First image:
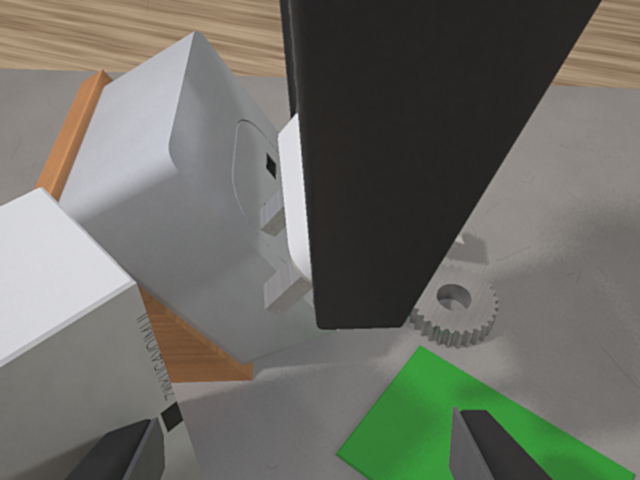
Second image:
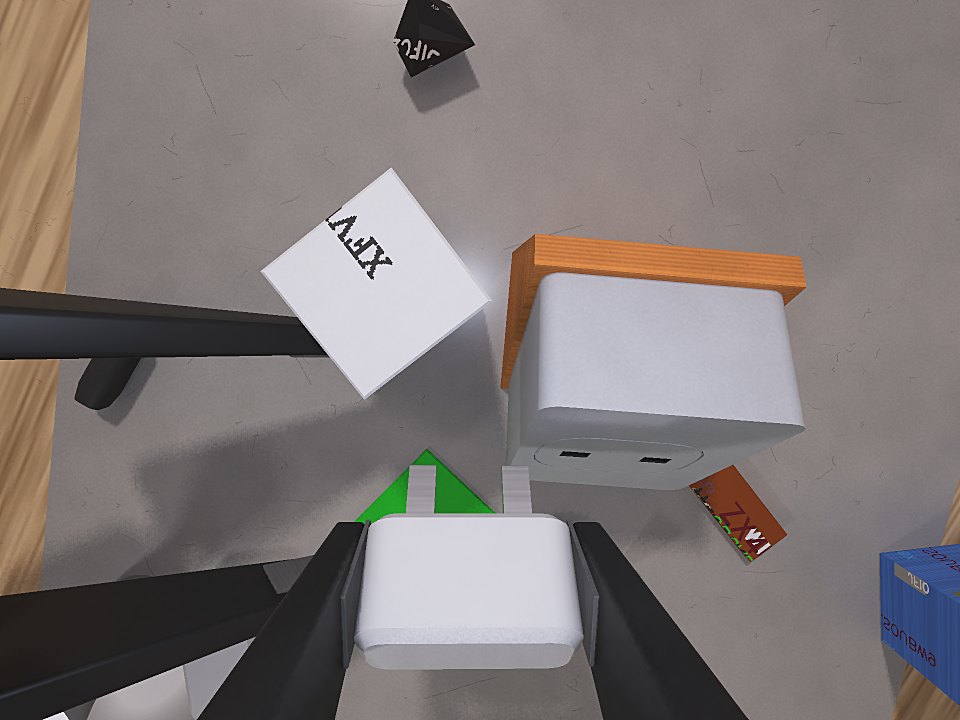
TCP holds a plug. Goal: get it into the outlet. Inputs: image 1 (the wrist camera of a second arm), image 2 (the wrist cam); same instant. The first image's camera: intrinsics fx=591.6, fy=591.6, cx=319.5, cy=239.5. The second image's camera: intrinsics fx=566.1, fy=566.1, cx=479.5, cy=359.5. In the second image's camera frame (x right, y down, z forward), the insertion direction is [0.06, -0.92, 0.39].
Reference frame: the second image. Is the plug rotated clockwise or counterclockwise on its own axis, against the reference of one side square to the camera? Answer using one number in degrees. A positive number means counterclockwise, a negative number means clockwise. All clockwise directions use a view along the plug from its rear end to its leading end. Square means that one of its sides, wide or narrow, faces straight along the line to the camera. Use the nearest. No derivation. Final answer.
-1

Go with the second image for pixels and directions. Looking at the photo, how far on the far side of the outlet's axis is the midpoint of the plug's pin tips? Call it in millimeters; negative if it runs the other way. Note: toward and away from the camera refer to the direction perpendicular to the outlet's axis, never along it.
-19.1

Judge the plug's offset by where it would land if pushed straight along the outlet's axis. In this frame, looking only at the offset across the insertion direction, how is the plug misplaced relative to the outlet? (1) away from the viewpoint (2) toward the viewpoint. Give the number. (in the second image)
2

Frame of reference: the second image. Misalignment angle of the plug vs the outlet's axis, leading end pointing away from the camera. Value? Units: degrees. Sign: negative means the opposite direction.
20

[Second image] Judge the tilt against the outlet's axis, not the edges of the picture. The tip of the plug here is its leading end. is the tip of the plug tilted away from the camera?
yes

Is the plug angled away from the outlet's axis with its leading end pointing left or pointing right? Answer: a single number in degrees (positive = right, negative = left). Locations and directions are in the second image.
-6

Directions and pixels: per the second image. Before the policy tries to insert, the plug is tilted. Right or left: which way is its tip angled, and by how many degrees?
Left, 6 degrees

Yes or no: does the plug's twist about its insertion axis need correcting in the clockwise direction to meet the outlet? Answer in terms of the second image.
Yes

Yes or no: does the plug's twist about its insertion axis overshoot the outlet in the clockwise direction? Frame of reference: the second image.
No
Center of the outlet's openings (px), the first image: [270, 191]
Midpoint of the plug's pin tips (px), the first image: [268, 260]
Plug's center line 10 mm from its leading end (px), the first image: [296, 232]
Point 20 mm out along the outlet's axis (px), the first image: [333, 161]
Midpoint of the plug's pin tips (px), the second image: [469, 468]
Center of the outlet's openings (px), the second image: [615, 457]
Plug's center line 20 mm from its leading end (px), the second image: [469, 546]
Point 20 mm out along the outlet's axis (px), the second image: [617, 533]
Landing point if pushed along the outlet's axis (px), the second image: [471, 433]
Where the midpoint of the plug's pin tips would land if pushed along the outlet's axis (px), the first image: [234, 275]

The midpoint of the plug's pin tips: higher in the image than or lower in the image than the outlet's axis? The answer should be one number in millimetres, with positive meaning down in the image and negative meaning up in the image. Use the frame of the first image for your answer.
15.0

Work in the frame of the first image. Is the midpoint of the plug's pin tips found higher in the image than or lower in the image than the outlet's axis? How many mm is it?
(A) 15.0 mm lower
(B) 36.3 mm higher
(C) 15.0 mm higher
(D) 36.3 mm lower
A
